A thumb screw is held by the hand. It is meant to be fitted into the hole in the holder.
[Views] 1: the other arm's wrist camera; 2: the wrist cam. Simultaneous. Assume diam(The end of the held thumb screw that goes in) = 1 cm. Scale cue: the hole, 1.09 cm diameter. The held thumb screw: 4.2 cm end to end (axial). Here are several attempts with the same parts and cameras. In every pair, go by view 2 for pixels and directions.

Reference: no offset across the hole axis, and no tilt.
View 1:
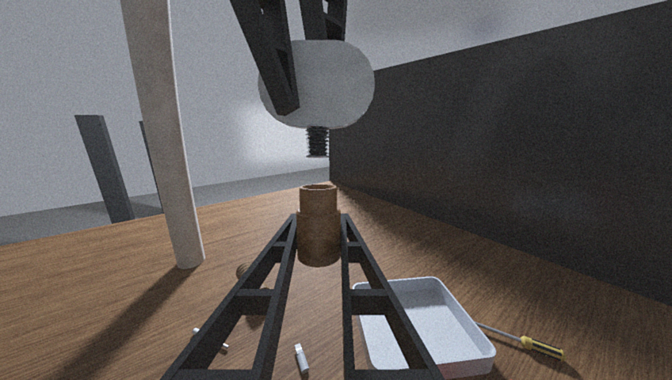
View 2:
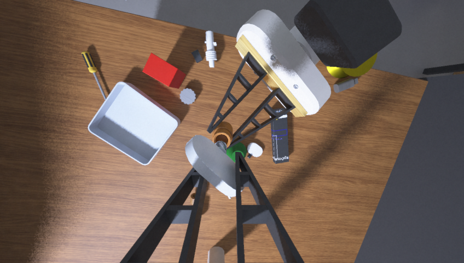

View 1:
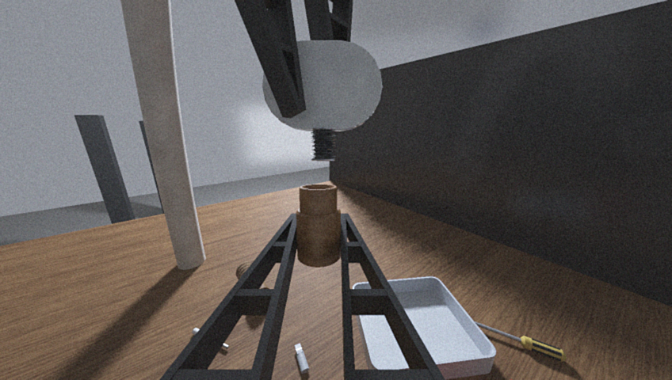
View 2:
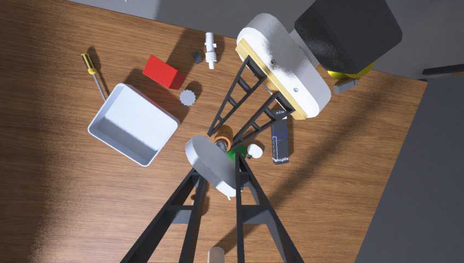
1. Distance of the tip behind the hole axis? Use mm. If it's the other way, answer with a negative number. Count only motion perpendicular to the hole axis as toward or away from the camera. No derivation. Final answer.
-3.0

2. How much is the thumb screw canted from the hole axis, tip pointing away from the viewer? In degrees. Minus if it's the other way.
0

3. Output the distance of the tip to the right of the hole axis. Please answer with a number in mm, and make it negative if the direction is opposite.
-0.7
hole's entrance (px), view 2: (221, 144)
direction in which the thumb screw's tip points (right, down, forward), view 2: [0.01, -0.31, 0.95]
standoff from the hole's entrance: 10.8 mm

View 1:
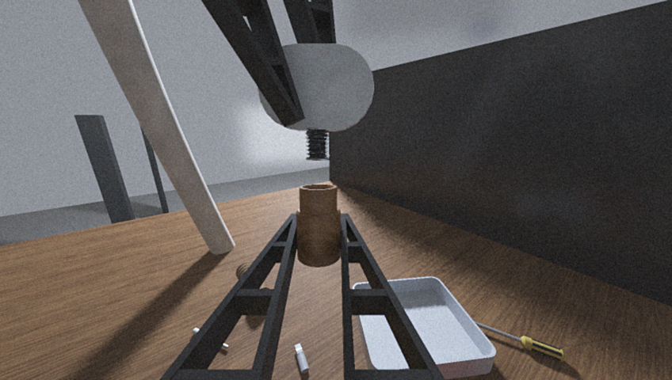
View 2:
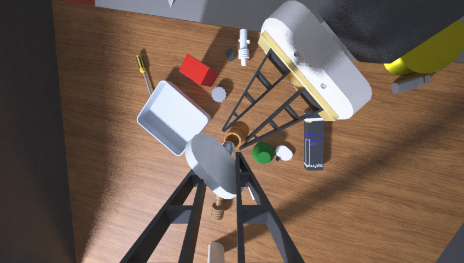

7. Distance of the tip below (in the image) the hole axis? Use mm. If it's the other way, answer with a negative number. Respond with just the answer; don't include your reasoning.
0.4

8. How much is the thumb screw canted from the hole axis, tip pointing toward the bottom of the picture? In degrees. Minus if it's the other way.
0

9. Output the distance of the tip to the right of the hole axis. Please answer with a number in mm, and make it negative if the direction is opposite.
-0.1
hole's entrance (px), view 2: (232, 141)
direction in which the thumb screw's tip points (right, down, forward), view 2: [0.25, -0.31, 0.92]
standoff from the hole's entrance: 10.8 mm

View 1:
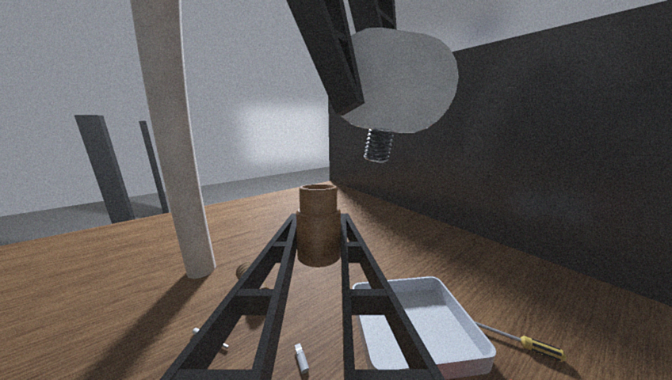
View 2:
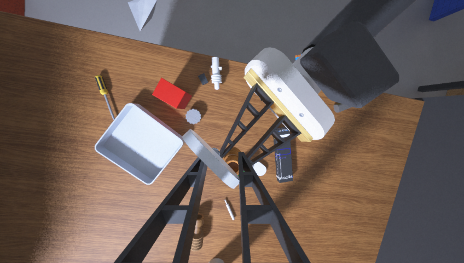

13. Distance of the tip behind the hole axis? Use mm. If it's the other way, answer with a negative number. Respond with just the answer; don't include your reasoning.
-15.1

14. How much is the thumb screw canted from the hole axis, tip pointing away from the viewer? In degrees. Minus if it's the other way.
16

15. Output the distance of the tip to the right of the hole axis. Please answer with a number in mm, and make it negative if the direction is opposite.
-17.6
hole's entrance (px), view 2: (232, 168)
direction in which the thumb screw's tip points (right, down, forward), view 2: [-0.10, 0.05, 0.99]
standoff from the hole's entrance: 11.4 mm
